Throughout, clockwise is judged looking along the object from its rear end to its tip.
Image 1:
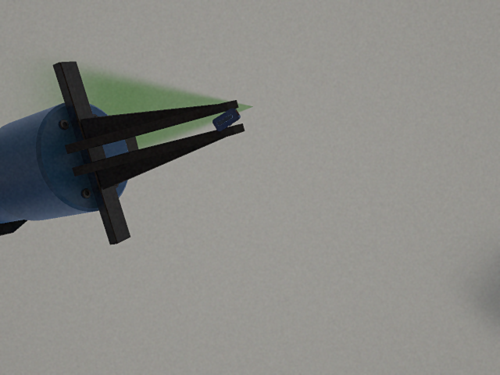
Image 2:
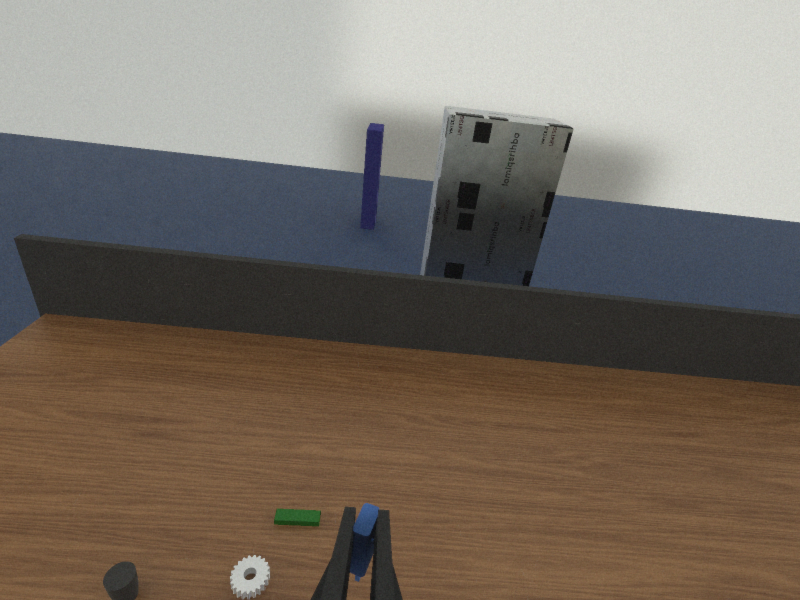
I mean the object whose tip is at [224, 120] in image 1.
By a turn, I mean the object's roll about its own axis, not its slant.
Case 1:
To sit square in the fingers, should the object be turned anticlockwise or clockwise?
Anticlockwise
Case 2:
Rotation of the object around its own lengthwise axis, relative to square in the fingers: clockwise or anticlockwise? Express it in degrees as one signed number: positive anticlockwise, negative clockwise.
-17
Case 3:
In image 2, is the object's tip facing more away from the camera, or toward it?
Away
